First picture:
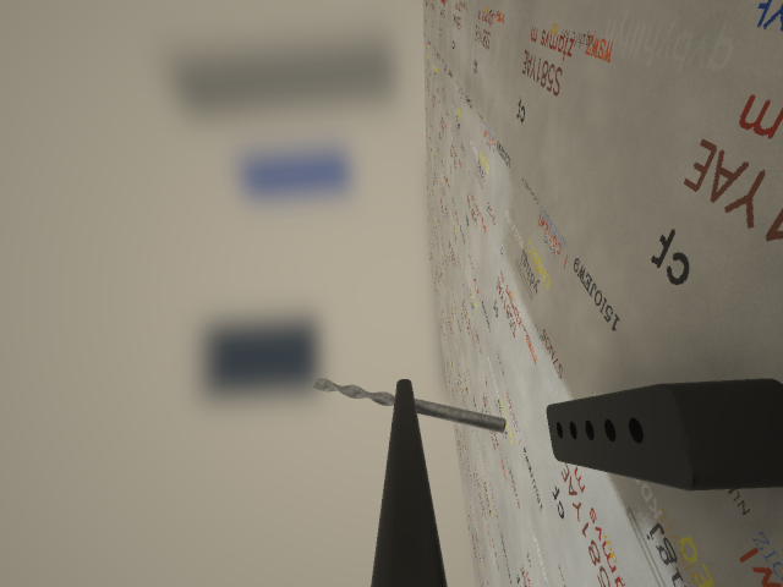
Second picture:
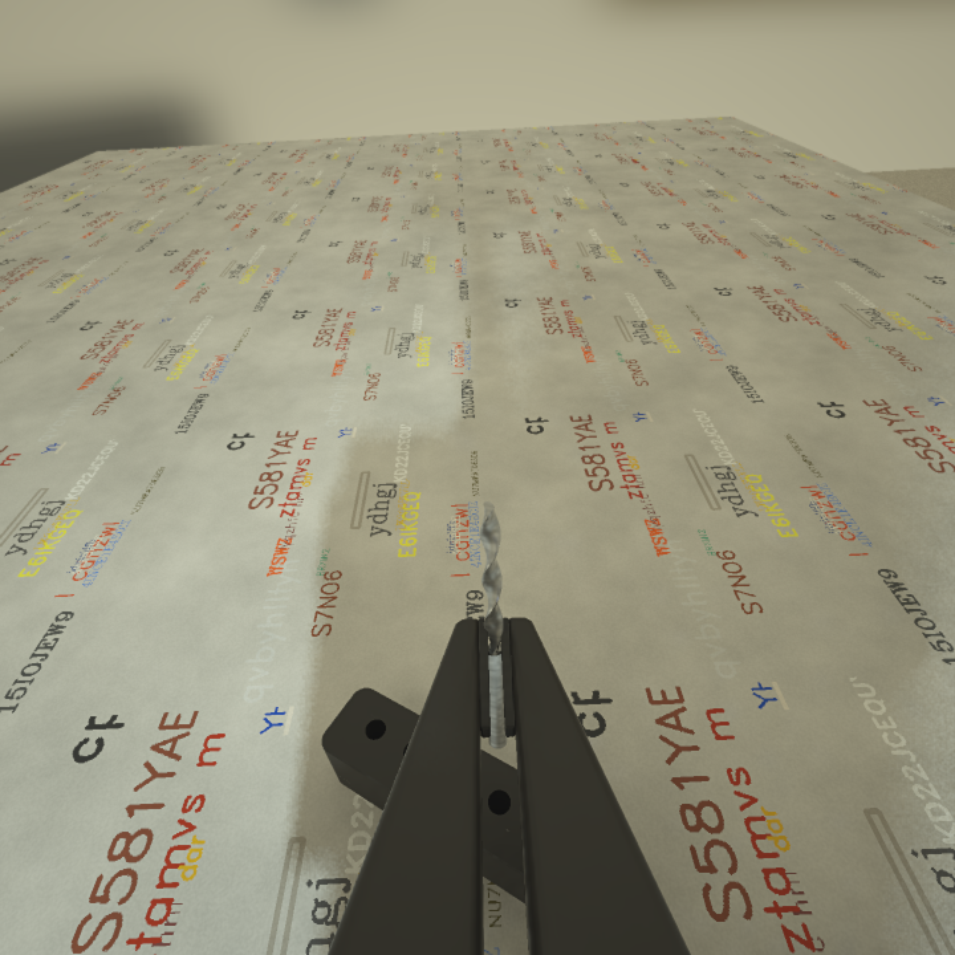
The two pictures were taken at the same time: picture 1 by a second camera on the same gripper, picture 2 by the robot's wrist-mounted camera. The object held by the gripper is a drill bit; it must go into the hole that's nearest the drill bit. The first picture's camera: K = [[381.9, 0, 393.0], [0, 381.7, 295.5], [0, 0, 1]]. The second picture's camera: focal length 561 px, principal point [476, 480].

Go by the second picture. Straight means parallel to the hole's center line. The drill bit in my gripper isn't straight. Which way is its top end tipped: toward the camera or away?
Away from the camera.
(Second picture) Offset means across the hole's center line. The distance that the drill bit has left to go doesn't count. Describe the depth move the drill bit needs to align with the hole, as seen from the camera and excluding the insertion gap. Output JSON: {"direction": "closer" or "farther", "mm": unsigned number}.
{"direction": "closer", "mm": 3}
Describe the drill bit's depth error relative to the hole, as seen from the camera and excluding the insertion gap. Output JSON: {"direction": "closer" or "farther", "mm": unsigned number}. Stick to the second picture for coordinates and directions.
{"direction": "farther", "mm": 3}
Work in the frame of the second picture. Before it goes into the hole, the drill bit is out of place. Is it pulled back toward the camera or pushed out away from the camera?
Pushed out
